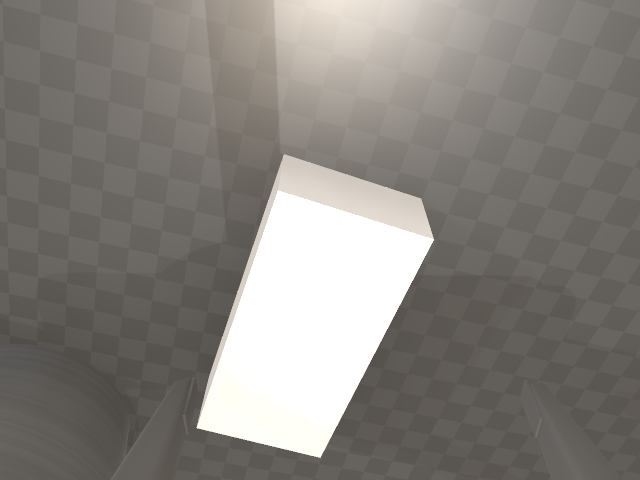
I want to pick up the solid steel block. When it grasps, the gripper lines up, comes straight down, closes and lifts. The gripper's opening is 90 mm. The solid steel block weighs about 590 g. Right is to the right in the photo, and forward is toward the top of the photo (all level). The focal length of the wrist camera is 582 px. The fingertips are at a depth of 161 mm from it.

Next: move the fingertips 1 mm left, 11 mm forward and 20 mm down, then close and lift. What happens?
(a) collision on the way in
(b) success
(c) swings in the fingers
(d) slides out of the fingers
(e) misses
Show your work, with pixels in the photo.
Open fingertips: (201, 308) and (504, 311)
Their height above the table: 7 mm
Way in: clear.
The fingers overlap it by 15 mm from their tips.
Width at the pads: 42 mm
Once gripped, the pads press on it about 15° from head-on.
Weight: about 590 g
Center of mass: (303, 318), 1 mm horizontally from the middle of where it's gripped
The pads can hold that.
Answer: b
